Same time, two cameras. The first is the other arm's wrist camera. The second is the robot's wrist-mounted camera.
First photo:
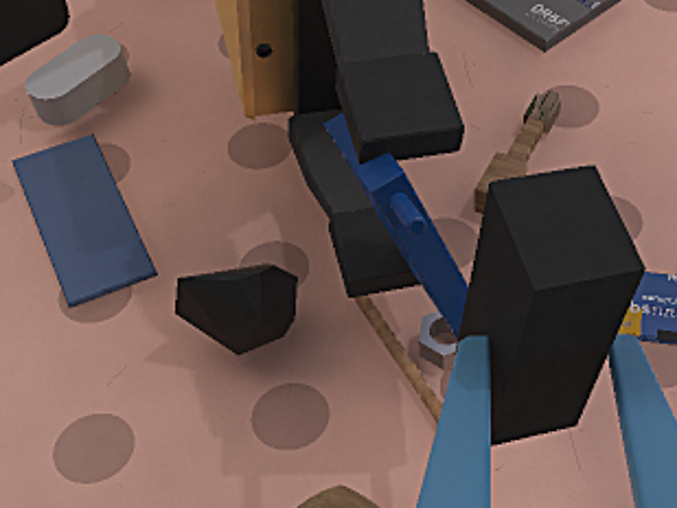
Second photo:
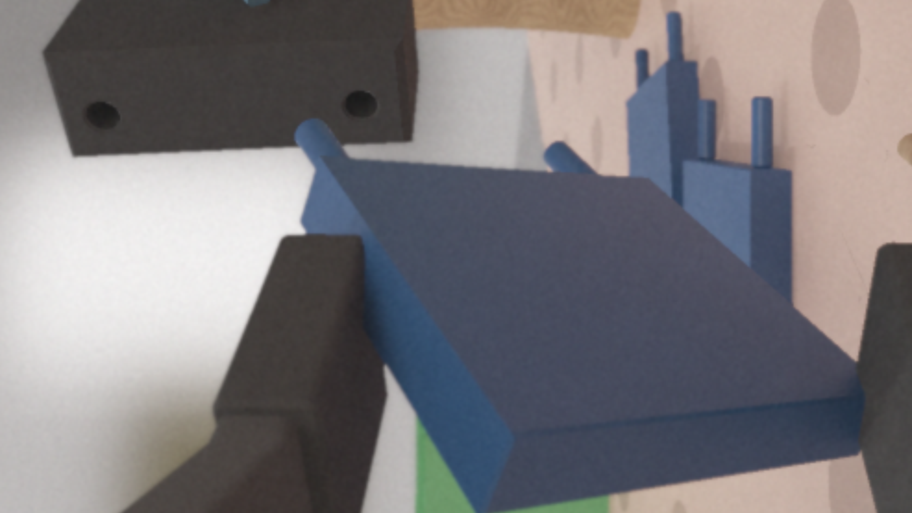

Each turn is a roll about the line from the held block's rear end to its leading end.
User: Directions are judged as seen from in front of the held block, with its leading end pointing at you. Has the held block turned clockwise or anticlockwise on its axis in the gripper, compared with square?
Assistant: anticlockwise
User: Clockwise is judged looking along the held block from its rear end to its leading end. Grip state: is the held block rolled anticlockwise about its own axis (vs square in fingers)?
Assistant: no
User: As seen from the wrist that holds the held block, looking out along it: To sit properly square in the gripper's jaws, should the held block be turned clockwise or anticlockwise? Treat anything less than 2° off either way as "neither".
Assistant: anticlockwise
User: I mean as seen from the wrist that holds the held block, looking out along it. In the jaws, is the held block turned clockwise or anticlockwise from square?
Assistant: clockwise
